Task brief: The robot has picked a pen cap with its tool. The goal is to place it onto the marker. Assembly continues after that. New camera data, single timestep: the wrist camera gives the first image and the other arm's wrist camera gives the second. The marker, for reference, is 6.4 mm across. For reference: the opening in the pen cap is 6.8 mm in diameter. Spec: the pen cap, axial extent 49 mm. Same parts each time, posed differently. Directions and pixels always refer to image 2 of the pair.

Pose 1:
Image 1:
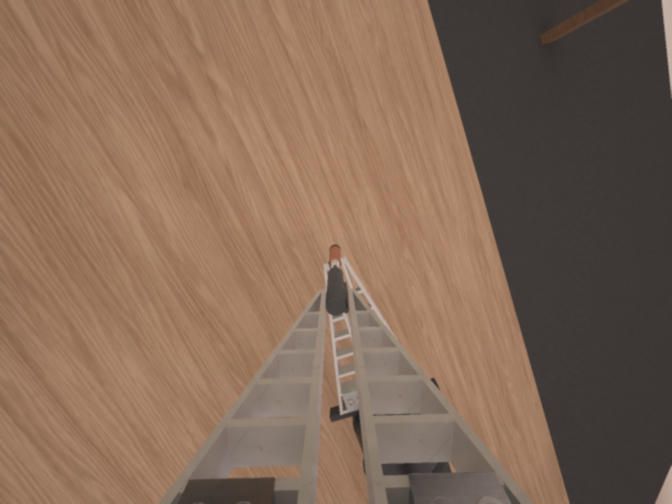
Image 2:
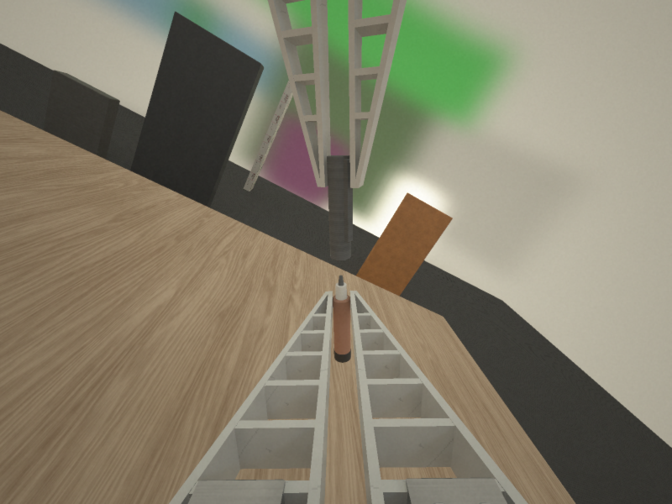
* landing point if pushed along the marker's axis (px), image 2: [340, 275]

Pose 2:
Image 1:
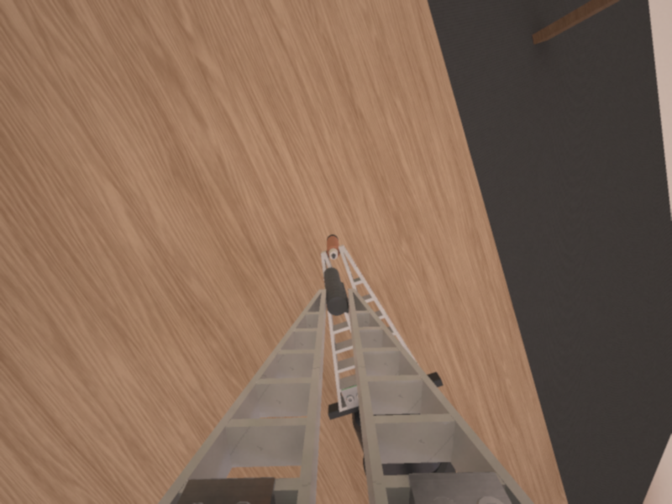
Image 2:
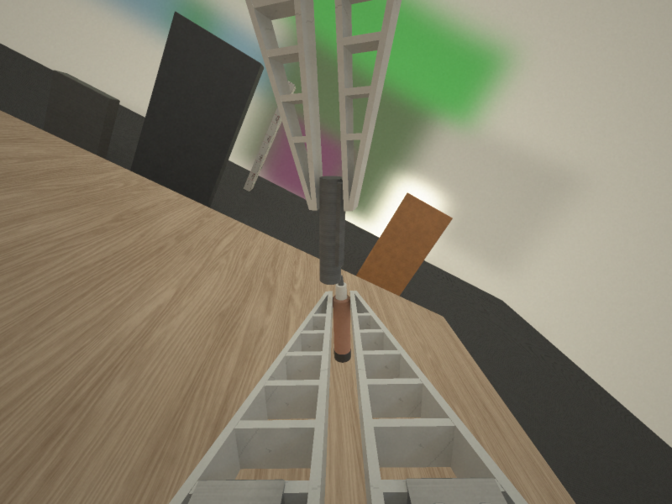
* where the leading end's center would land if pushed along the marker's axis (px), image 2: [330, 285]

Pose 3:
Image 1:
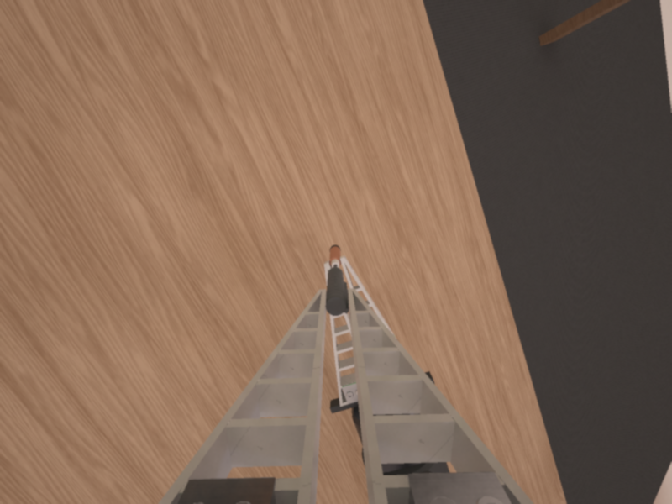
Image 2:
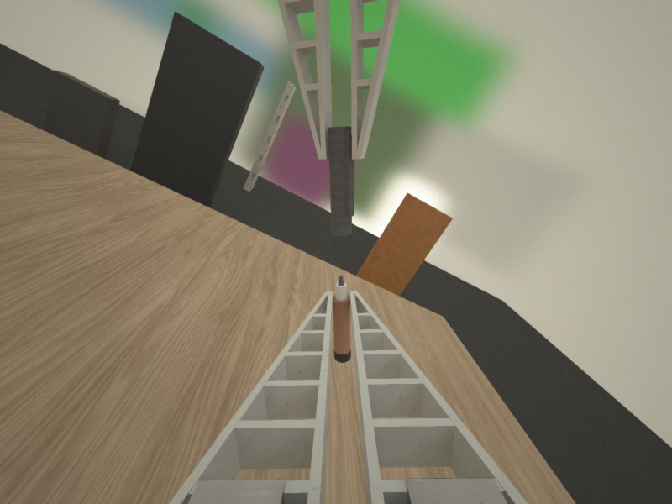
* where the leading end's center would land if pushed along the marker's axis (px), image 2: [342, 273]
